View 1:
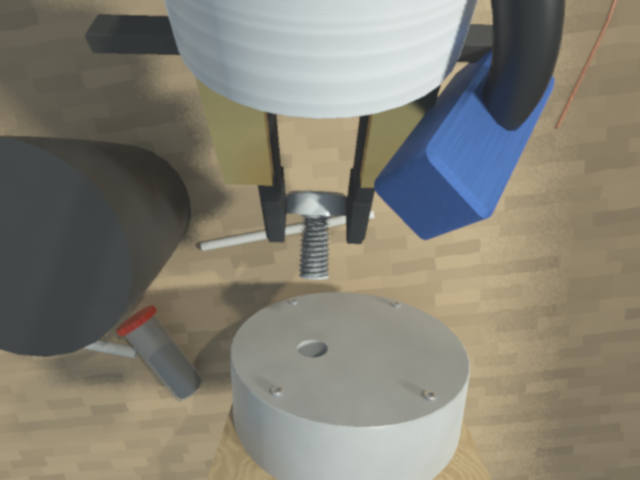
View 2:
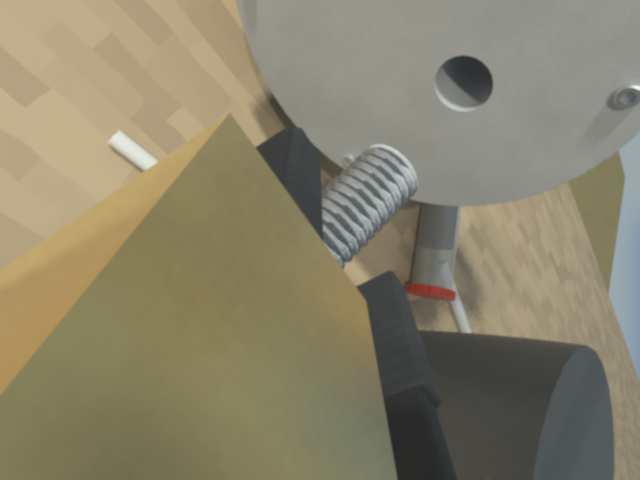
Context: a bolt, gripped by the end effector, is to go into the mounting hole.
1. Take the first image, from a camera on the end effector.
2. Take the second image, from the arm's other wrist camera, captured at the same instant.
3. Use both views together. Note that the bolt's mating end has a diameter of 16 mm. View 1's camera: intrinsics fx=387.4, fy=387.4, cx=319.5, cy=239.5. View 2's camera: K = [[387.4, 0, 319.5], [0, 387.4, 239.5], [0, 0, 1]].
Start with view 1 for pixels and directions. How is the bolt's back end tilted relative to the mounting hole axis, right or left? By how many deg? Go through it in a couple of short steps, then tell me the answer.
Leading end at [313, 276]
30 mm back along its center line: [315, 217]
If it were straight, that would be at [314, 219]
The difference has a component of 1.1 px right
At about 2.03 px/mm, that's 1.1 / 2.03 = 0.5 mm
Its back end leans asin(0.5 / 30) = 1° that way, so its leading end points left
=> Right, 1°

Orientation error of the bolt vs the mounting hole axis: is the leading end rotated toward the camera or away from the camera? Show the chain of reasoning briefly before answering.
Leading end at [313, 276]
30 mm back along its center line: [315, 217]
If it were straight, that would be at [314, 219]
The difference has a component of 3.3 px away from the camera
At about 0.49 px/mm, that's 3.3 / 0.49 = 6.7 mm
Its back end leans asin(6.7 / 30) = 13° that way, so its leading end points toward the camera
=> Toward

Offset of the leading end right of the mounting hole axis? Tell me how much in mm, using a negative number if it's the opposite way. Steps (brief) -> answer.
Leading end at [313, 276], mounting hole at [312, 348]
Gap along the axis ≈ 39.1 mm
Pushed straight in, it lands at [312, 344]
Its miss has a component of 0.4 px left
Scale that way ≈ 1.88 px/mm
Offset = 0.4 / 1.88 = 0.2 mm
=> -0.2

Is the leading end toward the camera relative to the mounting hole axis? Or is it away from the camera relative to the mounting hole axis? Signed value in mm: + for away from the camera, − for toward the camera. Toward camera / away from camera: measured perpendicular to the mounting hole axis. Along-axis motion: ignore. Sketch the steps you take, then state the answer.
View 1: leading end at [313, 276], mounting hole at [312, 348]
View 2: leading end at [391, 170], mounting hole at [462, 84]
Let g be the gap along the axis, d the offset away from view 1's camera, and s the offset to the right in view 1
s ≈ -0.2 mm
In view 1 it looks 35.0 mm out along the axis: 0.84 g + 0.54 d = 35.0
In view 2 it looks -2.1 mm across the axis (right is positive): -0.58 d - 0.82 s = -2.1
Solving: g = 39.2 mm, d = 3.9 mm
=> 3.9

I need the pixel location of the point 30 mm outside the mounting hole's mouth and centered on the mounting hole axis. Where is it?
[313, 296]

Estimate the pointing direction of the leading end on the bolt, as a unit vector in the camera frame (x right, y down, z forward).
[-0.04, 1.00, 0.07]

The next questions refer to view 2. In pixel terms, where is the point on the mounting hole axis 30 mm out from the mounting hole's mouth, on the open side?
[420, 144]

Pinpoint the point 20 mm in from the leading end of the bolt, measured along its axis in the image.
[336, 224]

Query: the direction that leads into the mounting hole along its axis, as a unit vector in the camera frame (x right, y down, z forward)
[0.53, -0.69, 0.50]

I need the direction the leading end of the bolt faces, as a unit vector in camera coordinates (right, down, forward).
[0.67, -0.66, 0.33]

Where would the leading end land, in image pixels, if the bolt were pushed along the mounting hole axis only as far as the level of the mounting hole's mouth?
[449, 90]
